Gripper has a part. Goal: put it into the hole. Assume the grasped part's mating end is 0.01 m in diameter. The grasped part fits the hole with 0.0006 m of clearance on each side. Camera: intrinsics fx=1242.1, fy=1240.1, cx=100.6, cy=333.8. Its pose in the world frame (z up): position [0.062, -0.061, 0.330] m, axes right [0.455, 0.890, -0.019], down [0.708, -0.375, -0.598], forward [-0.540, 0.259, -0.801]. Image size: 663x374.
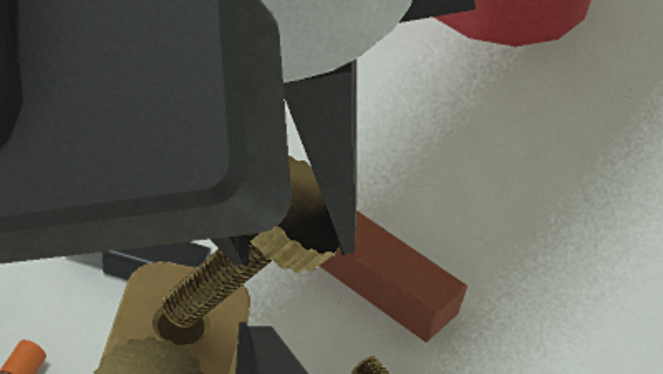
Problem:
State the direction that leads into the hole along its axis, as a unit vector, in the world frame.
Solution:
[0.00, 0.00, -1.00]
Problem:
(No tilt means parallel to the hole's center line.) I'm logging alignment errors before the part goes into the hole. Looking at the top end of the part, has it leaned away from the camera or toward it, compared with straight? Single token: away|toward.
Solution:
toward
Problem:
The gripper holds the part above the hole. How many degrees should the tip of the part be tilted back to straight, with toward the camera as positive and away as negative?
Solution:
+3°
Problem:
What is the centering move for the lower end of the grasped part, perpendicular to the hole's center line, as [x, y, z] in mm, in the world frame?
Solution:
[1.1, 0.3, 0.0]
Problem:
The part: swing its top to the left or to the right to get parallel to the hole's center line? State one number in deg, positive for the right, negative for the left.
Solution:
-32
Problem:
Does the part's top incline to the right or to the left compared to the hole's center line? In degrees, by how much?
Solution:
Right, 32°
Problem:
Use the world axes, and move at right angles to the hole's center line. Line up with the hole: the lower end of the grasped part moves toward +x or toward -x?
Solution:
+x
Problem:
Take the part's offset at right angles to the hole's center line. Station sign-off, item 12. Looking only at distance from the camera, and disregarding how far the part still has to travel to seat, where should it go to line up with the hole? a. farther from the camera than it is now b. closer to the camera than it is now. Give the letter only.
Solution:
b
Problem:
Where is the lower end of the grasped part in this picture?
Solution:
(178, 310)
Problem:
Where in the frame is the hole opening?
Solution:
(181, 323)
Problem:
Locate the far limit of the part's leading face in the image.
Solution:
(179, 293)
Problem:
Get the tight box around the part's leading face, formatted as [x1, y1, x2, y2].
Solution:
[161, 292, 195, 328]
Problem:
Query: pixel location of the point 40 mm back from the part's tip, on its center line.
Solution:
(283, 222)
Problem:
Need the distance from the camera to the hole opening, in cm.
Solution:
29.5 cm
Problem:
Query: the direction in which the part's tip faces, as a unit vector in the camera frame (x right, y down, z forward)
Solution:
[-0.51, 0.45, 0.73]
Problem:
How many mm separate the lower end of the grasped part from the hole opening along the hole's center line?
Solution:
3.9 mm
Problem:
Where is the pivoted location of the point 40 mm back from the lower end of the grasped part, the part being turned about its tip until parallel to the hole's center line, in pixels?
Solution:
(184, 192)
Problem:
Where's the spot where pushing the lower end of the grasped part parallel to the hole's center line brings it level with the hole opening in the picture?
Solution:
(177, 320)
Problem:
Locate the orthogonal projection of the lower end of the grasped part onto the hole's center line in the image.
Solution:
(181, 312)
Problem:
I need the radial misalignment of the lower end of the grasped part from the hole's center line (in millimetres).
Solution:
1.1 mm
